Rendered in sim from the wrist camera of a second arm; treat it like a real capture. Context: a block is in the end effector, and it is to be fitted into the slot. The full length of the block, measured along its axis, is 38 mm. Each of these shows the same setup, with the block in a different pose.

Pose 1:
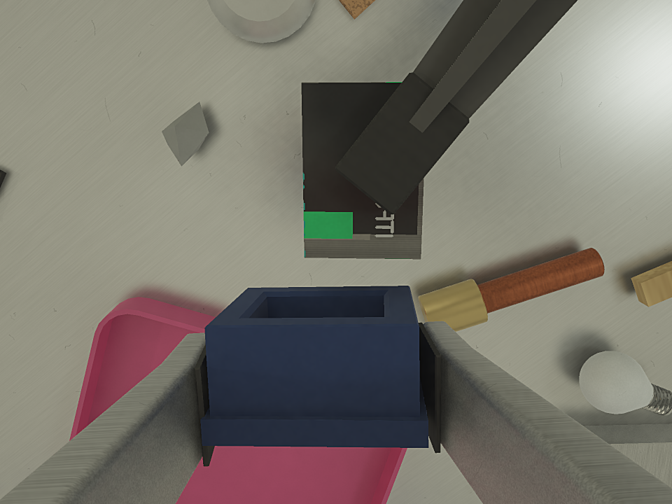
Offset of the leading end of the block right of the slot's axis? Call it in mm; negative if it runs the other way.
+10.2

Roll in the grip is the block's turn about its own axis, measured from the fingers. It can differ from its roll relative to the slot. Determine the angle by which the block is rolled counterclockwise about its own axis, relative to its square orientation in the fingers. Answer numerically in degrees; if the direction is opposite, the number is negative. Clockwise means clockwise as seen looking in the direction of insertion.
0

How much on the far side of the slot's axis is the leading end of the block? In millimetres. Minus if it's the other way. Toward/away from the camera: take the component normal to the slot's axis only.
+12.3

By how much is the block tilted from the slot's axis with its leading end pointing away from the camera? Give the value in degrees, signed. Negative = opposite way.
+6

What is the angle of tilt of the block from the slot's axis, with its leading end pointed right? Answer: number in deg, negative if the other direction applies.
-2
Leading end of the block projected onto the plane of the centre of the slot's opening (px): [363, 290]

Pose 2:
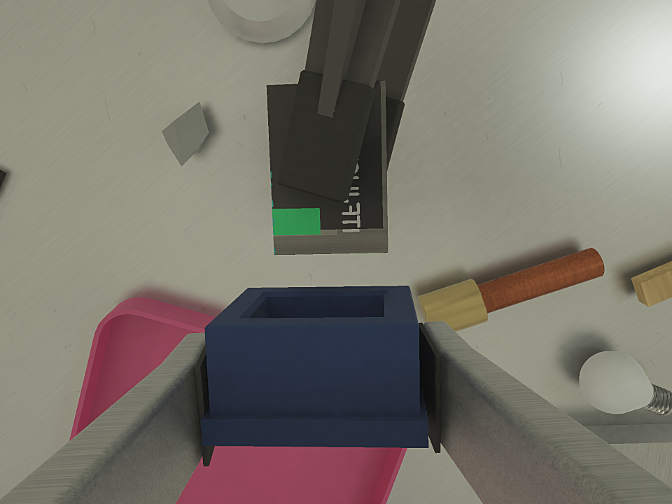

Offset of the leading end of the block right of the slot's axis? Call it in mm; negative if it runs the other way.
+3.6

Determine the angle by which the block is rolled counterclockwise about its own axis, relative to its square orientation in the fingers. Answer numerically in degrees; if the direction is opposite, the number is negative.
+15

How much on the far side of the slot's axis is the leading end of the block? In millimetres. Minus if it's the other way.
+14.8

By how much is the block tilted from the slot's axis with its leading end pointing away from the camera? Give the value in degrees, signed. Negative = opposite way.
0

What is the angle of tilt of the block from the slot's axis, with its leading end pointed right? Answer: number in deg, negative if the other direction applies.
0
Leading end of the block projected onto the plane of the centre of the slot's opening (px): [335, 288]
